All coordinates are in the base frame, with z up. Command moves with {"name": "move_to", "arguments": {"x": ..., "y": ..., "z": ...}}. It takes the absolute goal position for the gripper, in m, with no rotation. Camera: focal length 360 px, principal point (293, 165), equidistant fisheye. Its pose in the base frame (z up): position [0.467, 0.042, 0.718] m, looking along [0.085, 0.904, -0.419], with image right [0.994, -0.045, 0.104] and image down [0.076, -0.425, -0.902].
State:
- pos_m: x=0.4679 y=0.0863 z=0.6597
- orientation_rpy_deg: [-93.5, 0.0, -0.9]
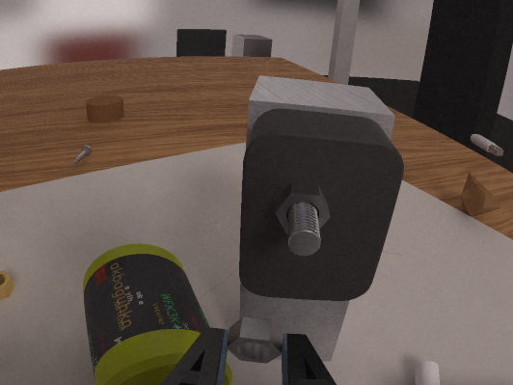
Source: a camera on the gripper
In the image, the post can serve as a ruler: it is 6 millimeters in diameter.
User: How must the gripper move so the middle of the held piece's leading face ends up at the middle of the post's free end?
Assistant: {"name": "move_to", "arguments": {"x": 0.4754, "y": 0.0894, "z": 0.6805}}
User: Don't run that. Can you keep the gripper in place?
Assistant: {"name": "move_to", "arguments": {"x": 0.4679, "y": 0.0863, "z": 0.6597}}
